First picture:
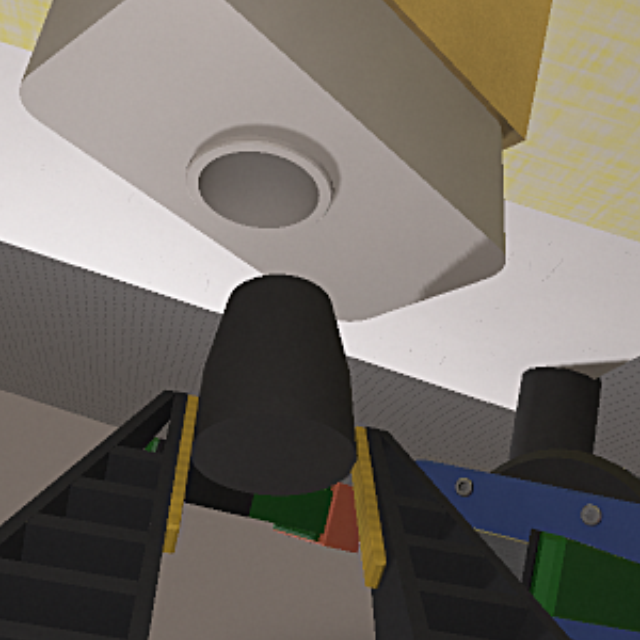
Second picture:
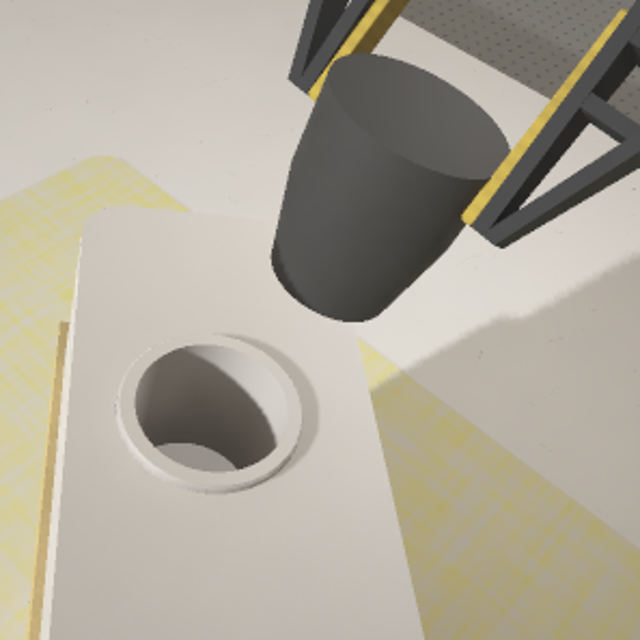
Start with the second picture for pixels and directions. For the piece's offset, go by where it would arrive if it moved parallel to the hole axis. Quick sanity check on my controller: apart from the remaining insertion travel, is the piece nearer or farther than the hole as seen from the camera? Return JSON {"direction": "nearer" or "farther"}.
{"direction": "farther"}
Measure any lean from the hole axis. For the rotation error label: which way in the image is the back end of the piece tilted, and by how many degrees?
Right, 7°
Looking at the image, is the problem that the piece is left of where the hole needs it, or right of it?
It's right of it.
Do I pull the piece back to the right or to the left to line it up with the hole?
left
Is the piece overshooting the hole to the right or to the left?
right
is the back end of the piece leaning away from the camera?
yes
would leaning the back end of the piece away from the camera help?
no
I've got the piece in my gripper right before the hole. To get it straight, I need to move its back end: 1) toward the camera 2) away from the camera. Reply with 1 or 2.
1
